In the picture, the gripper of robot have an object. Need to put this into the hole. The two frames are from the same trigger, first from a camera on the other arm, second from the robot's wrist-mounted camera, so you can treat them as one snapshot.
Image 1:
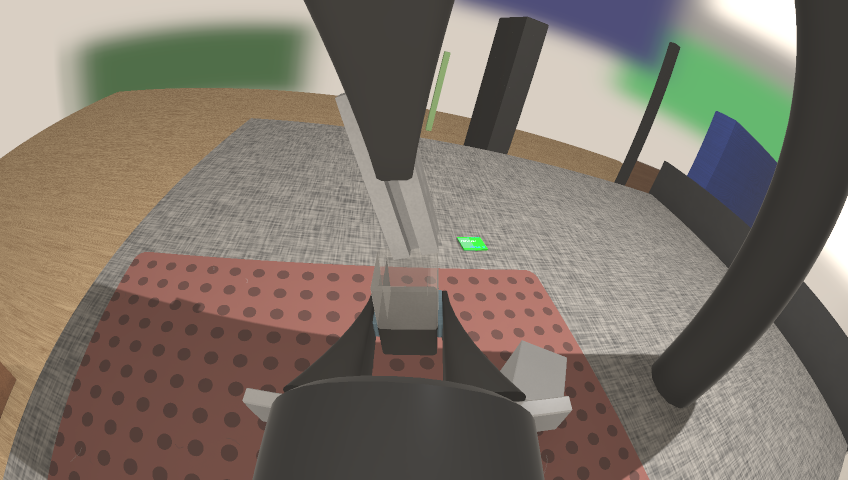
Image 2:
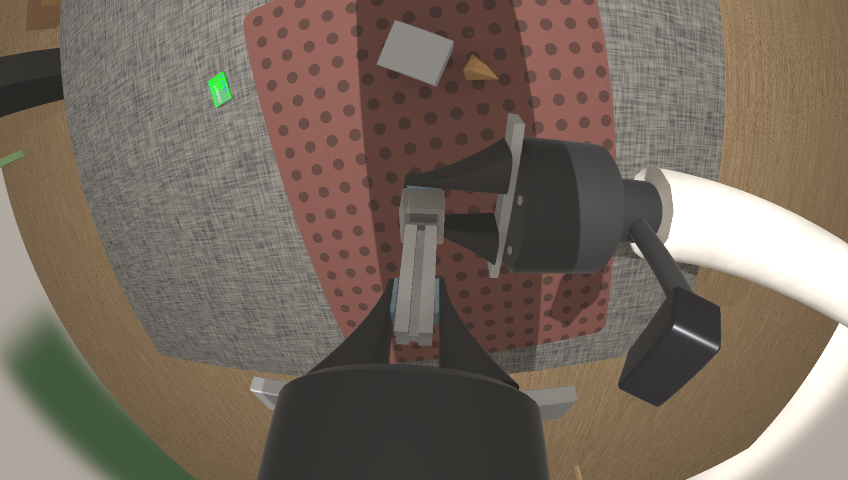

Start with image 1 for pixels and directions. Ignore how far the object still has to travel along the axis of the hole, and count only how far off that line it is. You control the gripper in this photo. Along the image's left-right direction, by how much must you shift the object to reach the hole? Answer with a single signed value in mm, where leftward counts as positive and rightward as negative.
+4.4 mm
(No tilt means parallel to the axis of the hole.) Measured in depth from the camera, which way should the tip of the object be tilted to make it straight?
Away from the camera
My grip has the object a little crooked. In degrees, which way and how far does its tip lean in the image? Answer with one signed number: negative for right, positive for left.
-12.9°
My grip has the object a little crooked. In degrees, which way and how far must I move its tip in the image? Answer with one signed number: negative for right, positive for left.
12.9°
